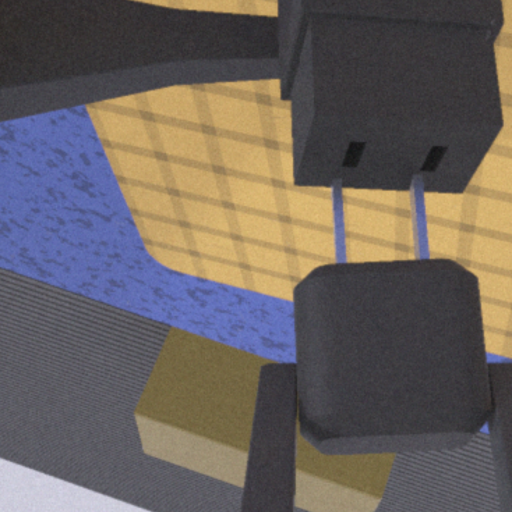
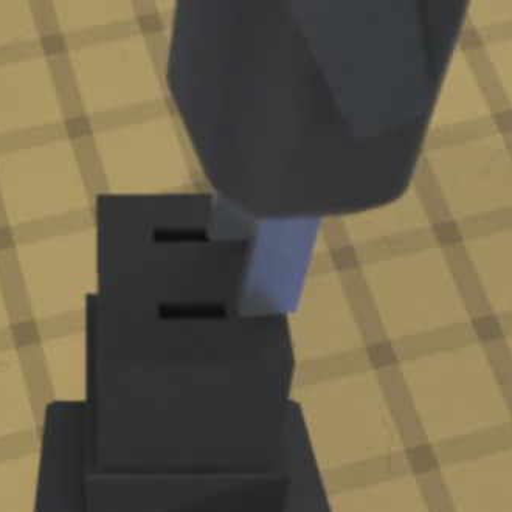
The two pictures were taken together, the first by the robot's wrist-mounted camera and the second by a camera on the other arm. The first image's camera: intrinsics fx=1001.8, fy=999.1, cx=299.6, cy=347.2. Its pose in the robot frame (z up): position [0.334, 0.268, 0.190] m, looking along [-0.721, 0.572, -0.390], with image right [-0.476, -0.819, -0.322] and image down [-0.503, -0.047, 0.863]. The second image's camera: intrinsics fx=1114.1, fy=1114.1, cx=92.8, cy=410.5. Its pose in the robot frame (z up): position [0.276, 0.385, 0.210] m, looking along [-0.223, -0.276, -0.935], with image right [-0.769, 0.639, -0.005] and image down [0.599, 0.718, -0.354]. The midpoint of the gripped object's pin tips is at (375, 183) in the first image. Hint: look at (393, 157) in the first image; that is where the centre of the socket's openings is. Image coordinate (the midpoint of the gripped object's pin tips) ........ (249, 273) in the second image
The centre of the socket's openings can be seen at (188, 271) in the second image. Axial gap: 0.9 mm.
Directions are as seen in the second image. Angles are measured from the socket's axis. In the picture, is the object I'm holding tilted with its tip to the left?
Yes

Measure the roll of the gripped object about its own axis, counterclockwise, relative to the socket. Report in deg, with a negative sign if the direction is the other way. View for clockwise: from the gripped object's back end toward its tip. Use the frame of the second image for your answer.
10

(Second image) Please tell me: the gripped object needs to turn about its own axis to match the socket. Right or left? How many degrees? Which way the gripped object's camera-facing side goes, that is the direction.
left, 10°

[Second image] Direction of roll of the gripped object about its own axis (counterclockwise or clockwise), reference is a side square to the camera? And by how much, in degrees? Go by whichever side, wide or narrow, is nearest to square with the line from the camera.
counterclockwise, 24°

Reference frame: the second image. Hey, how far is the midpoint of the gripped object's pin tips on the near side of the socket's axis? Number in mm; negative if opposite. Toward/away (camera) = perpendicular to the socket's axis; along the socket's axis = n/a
0.4
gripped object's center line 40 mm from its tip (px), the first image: (393, 427)
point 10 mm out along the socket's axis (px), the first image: (398, 214)
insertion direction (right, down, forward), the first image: [-0.03, -0.93, 0.36]
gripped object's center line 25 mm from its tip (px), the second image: (294, 67)
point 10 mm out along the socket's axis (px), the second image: (194, 199)
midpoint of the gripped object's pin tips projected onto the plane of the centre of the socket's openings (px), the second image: (248, 279)
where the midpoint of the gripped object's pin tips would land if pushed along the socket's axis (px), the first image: (375, 178)
